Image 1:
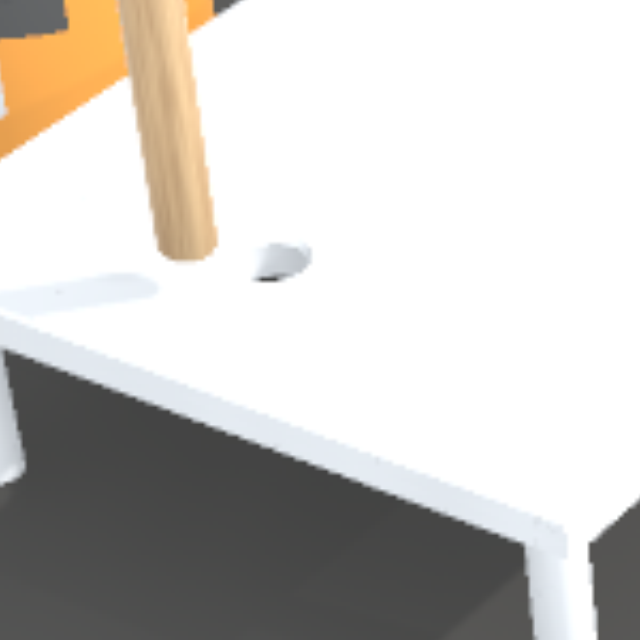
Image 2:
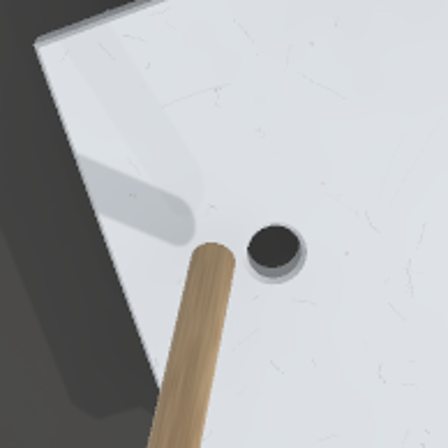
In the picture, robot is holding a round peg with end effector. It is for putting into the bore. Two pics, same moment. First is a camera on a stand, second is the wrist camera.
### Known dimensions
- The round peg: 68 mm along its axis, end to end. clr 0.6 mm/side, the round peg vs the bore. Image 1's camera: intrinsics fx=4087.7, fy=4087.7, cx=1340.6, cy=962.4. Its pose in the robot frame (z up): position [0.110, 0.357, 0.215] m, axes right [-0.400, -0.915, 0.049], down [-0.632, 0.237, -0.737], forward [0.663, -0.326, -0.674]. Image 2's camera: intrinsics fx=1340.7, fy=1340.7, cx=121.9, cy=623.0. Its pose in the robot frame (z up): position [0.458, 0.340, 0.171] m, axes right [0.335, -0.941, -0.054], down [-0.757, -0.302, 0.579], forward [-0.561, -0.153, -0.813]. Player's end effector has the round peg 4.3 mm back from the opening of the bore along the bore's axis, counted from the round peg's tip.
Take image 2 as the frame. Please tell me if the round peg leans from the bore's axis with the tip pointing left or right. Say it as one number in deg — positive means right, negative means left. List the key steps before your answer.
Tip at [212, 262]
20 mm back along its center line: [188, 378]
If it were straight, that would be at [213, 335]
The difference has a component of 28.4 px left
At about 10.11 px/mm, that's 28.4 / 10.11 = 2.8 mm
Its back end leans asin(2.8 / 20) = 8° that way, so its tip points right
Final answer: 8

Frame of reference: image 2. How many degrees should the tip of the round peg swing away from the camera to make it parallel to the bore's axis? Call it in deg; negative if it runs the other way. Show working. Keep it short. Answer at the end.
Tip at [212, 262]
20 mm back along its center line: [188, 378]
If it were straight, that would be at [213, 335]
The difference has a component of 43.9 px away from the camera
At about 9.38 px/mm, that's 43.9 / 9.38 = 4.7 mm
Its back end leans asin(4.7 / 20) = 14° that way, so its tip points towards the camera
Final answer: 14

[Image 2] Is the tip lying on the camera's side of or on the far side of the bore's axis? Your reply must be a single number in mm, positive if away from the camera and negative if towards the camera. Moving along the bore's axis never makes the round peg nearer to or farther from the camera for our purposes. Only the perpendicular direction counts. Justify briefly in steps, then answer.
Image 2: tip at [212, 262], bore at [274, 253]
Image 1: tip at [186, 240], bore at [269, 257]
Let g be the gap along the axis, d the offset away from image 2's camera, and s the offset to the right in image 2
s ≈ -6.8 mm
In image 2 it looks -0.1 mm out along the axis: 0.35 g + 0.94 d + 0.06 s = -0.1
In image 1 it looks 2.1 mm out along the axis: 0.85 g - 0.44 d + 0.3 s = 2.1
Solving: g = 4.2 mm, d = -1.2 mm
Final answer: -1.2
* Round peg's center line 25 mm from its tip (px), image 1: [153, 20]
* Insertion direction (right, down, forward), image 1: [-0.05, 0.74, 0.67]
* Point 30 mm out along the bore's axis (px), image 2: [286, 366]
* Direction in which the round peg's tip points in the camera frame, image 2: [0.17, -0.76, 0.63]
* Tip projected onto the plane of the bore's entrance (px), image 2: [212, 248]
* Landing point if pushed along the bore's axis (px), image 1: [194, 284]

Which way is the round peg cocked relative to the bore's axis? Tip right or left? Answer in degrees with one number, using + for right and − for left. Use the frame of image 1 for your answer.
-1

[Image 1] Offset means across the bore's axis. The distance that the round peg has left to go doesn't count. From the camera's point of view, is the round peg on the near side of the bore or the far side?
The near side.

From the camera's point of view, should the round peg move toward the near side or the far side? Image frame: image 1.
Toward the far side.
